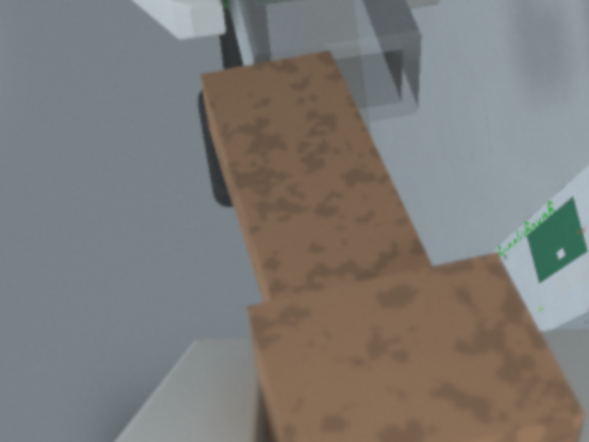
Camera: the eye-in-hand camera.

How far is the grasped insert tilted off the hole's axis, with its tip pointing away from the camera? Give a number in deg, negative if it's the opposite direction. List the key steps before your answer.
If it were straight, the grasped insert would be seen about 38° from end-on
It's seen about 34° from end-on
Its back end leans 38 - 34 = 4° toward the camera, so its tip points away from the camera
So: 4

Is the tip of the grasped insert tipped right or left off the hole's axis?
left

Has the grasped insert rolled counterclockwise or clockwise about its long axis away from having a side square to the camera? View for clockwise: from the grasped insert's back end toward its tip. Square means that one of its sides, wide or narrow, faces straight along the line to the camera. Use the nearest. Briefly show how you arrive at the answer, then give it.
Across its tip, its midline runs from (204, 101) to (331, 78)
Square to the camera, that would run from (208, 114) to (329, 65)
So it's rolled about 13° clockwise
So: clockwise

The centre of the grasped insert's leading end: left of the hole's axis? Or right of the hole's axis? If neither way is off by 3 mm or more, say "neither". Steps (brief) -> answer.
Tip at (268, 89), hole at (339, 86)
Gap along the axis ≈ 2.7 mm
Pushed straight in, it lands at (265, 77)
Its miss has a component of 68.5 px left
Scale that way ≈ 7.1 px/mm
Offset = 68.5 / 7.1 = 9.6 mm
So: left

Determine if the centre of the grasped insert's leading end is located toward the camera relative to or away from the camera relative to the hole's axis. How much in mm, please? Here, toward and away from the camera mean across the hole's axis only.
toward, 5.2 mm

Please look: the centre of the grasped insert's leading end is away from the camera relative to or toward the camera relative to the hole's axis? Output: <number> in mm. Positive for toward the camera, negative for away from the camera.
5.2
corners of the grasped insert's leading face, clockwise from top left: (199, 74), (329, 50), (332, 104), (209, 128)
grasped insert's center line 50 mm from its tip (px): (368, 346)
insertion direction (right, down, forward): [-0.21, -0.80, 0.55]
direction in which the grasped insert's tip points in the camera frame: [-0.26, -0.75, 0.61]
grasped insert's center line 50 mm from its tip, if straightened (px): (344, 373)
